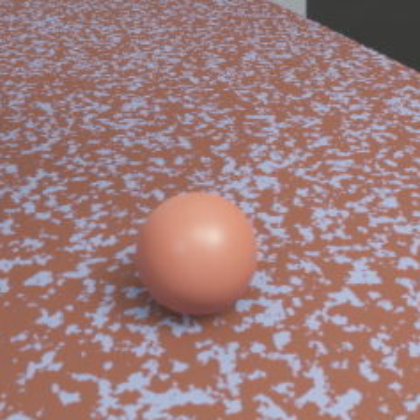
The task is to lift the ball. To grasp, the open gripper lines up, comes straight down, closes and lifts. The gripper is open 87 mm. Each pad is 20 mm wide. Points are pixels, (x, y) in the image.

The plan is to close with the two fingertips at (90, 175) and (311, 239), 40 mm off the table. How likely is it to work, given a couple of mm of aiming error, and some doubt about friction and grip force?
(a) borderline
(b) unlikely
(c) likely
b
